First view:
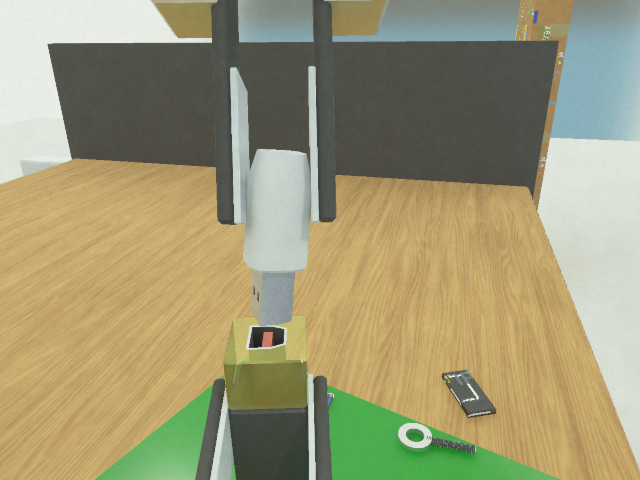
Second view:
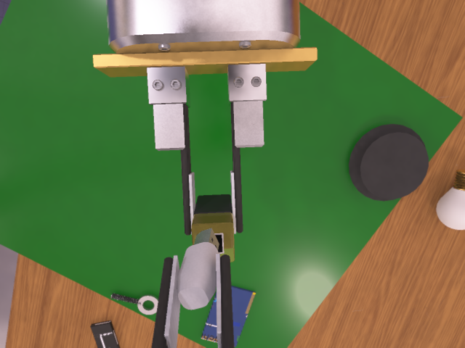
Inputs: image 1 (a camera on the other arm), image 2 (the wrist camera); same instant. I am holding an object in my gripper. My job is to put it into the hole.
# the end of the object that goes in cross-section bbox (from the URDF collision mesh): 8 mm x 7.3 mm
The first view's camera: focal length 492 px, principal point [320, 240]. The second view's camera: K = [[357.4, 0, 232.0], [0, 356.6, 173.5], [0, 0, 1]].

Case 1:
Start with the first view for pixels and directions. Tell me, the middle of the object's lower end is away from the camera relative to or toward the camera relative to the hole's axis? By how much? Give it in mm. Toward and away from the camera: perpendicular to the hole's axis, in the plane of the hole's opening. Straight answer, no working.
7.4 mm toward
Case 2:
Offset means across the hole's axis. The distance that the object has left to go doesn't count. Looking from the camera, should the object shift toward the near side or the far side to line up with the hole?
Far side
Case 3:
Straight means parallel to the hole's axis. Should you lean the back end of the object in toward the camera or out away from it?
toward
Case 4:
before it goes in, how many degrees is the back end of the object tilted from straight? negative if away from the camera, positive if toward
-8°
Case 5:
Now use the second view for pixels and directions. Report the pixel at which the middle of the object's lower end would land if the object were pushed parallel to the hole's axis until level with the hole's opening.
[208, 228]
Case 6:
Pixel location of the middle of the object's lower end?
[207, 238]
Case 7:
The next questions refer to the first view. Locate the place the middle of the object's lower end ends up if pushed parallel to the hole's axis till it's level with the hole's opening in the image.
[273, 355]
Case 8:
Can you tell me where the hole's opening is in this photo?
[267, 336]
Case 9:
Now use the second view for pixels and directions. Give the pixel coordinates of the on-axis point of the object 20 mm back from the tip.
[200, 268]
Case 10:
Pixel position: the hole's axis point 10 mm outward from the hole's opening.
[212, 254]
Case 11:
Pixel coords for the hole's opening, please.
[213, 243]
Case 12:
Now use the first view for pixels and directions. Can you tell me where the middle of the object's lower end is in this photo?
[271, 317]
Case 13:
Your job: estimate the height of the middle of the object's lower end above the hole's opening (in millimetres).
9.8
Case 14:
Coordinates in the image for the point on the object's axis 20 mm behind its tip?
[277, 227]
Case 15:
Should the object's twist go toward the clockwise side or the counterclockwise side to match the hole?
clockwise
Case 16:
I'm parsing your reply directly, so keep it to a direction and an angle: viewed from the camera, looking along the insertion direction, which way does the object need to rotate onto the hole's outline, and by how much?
clockwise 19°
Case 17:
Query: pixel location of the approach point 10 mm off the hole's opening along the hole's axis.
[264, 299]
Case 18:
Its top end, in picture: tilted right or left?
right
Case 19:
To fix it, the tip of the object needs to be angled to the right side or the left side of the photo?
It needs to be angled to the right side.
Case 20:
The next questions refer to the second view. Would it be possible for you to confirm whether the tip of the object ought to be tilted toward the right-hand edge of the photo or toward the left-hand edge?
It ought to be tilted toward the left-hand edge.
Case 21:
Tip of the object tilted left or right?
Right
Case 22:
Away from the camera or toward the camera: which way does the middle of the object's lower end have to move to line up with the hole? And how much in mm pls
7.0 mm away
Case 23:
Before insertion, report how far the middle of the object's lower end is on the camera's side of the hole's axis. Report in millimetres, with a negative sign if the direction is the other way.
7.0
